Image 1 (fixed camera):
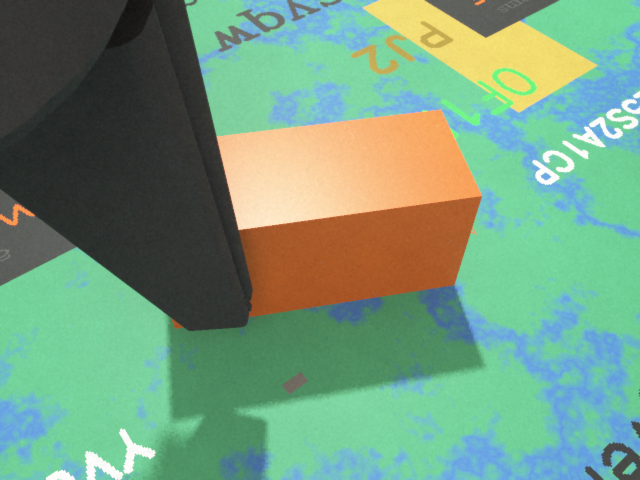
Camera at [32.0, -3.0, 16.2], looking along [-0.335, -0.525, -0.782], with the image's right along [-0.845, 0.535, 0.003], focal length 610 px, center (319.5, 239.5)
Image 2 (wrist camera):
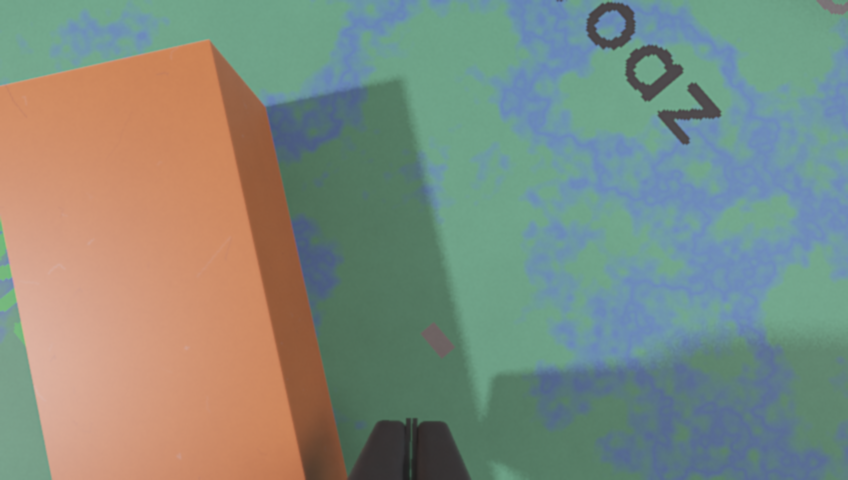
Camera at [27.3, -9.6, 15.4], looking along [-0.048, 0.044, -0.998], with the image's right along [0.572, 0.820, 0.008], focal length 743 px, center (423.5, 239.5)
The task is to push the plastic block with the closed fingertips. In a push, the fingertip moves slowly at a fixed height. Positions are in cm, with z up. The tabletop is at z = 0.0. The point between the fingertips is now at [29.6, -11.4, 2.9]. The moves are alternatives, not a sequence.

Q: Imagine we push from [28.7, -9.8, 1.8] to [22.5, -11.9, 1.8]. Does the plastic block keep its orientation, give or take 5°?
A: No.

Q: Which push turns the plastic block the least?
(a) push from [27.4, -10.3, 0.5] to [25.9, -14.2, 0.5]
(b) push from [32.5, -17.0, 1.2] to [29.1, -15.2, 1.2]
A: (b)

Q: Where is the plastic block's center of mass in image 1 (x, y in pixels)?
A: [307, 219]

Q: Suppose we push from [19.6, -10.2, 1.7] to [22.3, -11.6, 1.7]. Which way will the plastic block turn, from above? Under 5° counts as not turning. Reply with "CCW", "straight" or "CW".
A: straight

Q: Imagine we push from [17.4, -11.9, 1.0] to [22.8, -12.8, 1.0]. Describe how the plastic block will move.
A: It slides along with almost no turn.

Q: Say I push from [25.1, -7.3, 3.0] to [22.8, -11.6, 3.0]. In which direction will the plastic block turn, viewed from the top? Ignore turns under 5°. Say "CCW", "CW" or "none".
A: CCW

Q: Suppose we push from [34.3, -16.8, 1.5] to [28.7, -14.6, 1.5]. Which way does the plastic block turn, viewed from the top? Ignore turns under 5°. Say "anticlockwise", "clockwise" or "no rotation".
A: no rotation
